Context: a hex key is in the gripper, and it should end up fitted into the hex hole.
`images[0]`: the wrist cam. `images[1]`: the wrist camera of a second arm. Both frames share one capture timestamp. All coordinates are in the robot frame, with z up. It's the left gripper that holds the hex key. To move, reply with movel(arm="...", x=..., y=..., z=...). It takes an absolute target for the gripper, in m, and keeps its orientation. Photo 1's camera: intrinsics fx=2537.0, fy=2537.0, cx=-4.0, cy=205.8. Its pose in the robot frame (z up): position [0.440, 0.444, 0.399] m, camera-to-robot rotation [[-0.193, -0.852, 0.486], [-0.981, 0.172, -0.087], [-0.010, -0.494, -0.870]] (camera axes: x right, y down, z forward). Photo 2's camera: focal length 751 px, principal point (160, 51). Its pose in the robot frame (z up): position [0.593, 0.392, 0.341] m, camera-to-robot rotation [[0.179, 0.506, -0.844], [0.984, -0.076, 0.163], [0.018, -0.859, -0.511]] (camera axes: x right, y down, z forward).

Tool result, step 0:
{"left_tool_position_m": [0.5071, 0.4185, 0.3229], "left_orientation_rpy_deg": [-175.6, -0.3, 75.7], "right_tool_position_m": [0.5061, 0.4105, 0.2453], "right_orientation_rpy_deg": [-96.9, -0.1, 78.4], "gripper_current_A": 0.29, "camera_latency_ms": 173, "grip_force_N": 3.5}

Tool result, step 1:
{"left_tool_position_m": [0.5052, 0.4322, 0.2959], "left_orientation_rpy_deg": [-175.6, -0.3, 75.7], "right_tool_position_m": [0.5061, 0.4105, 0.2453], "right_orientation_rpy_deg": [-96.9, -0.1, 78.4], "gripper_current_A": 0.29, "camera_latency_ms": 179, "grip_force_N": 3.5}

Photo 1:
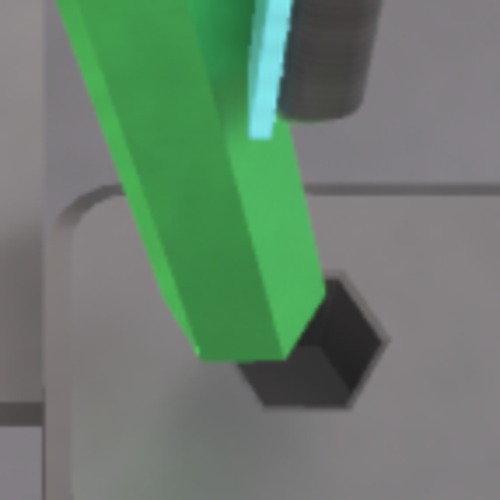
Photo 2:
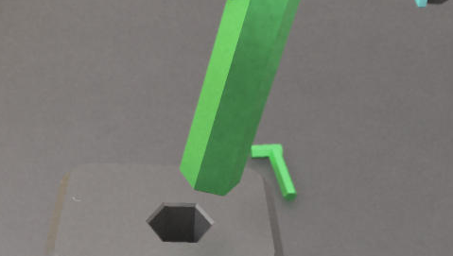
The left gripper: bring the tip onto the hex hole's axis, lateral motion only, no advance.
movel(arm="left", x=0.5052, y=0.4279, z=0.2959)
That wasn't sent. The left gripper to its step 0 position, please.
movel(arm="left", x=0.5071, y=0.4185, z=0.3229)
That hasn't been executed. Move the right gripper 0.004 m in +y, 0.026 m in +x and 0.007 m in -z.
movel(arm="right", x=0.5321, y=0.4145, z=0.2383)
